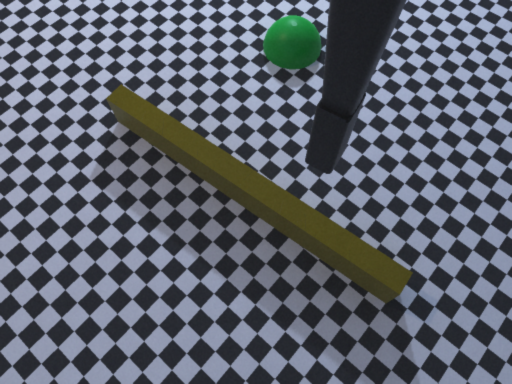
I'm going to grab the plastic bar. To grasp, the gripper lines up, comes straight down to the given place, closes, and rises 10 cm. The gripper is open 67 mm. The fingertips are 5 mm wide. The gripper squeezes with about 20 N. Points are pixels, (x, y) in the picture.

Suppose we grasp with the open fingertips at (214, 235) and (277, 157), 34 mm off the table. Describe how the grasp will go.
The fingers miss it, and close on air.
